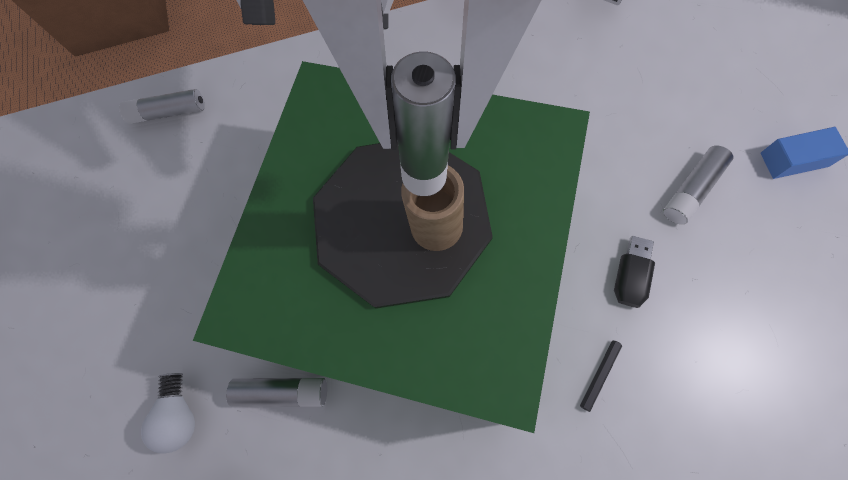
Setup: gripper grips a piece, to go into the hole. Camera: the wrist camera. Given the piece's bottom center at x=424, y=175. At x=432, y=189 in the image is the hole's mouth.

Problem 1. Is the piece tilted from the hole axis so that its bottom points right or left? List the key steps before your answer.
Bottom at x=424, y=175
50 mm back along its center line: x=423, y=77
If it were straight, that would be at x=409, y=76
The difference has a component of 13.8 px right
At about 4.55 px/mm, that's 13.8 / 4.55 = 3.0 mm
Its back end leans asin(3.0 / 50) = 3° that way, so its bottom points left
=> left
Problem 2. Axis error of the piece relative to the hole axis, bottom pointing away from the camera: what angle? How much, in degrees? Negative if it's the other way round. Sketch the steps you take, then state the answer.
If it were straight, the piece would be seen about 26° from end-on
It's seen about 25° from end-on
Its back end leans 26 - 25 = 1° closer to the camera, so its bottom points farther from the camera
=> 1
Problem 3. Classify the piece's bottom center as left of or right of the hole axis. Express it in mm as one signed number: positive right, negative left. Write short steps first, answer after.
Bottom at x=424, y=175, hole at x=432, y=189
Gap along the axis ≈ 10.8 mm
Pushed straight in, it lands at x=426, y=189
Its miss has a component of 6.2 px left
Scale that way ≈ 2.93 px/mm
Offset = 6.2 / 2.93 = 2.1 mm
=> -2.1
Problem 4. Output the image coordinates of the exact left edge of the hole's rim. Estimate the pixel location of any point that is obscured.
x=410, y=192
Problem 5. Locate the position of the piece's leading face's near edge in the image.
x=426, y=196
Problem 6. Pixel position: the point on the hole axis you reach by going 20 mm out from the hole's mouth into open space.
x=429, y=162
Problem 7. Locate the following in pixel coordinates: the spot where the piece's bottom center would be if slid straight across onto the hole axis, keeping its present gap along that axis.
x=430, y=175
